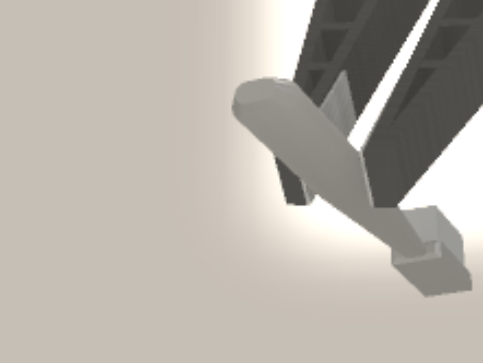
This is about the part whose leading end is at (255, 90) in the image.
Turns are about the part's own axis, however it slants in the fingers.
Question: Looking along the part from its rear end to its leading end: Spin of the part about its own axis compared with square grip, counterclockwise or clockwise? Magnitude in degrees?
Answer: Clockwise, 12°
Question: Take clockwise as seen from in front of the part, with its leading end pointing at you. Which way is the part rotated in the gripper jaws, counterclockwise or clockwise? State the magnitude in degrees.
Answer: Counterclockwise, 12°
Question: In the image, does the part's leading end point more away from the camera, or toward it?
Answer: Toward
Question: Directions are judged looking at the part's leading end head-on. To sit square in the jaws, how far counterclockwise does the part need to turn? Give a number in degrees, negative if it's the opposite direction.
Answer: -12
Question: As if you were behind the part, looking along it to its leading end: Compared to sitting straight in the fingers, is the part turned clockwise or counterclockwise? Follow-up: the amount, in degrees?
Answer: Clockwise, 12°
